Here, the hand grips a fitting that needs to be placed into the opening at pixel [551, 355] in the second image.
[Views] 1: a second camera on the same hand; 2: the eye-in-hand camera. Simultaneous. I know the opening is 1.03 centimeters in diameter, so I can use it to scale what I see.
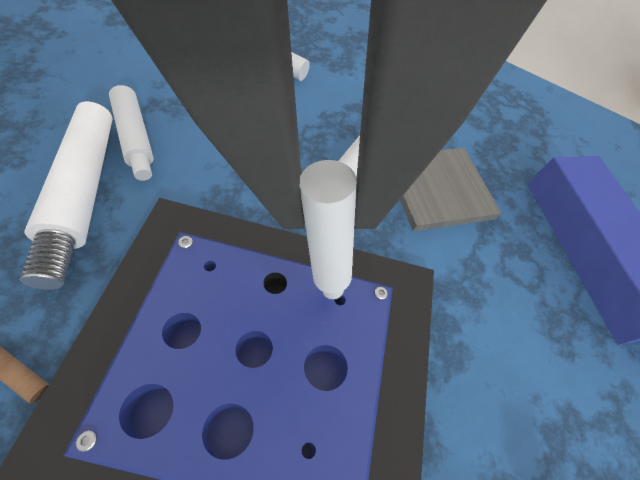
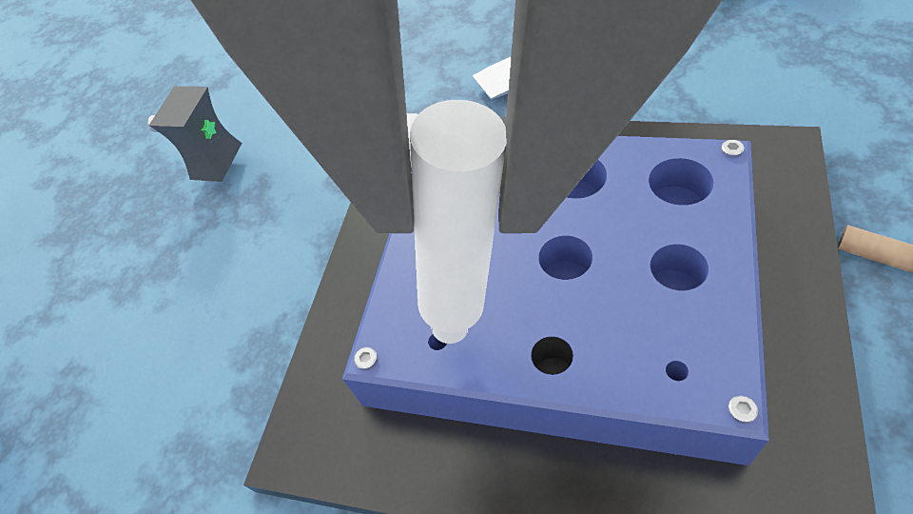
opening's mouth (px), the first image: (275, 283)
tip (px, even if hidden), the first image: (333, 289)
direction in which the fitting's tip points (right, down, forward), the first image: [0.03, 0.53, 0.85]
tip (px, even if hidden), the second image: (449, 327)
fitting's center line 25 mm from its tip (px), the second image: (452, 274)
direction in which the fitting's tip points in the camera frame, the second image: [-0.03, 0.54, 0.84]
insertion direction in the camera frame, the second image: [0.15, 0.56, 0.81]
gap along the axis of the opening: 8.7 mm
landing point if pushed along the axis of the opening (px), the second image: (455, 343)
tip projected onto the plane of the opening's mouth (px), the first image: (329, 297)

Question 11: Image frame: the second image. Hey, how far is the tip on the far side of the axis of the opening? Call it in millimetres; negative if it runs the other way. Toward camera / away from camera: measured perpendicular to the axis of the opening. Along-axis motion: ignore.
8.6

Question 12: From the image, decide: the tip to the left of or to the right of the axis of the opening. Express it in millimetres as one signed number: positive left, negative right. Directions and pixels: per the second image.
23.0

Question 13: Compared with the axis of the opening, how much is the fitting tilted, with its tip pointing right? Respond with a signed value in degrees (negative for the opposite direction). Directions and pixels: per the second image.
-10

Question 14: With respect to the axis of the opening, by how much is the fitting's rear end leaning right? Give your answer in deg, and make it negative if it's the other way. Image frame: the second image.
10

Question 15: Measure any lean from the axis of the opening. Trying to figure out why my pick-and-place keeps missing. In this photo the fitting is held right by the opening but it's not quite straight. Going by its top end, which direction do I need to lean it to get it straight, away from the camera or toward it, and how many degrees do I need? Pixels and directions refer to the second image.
Away from the camera, 4°
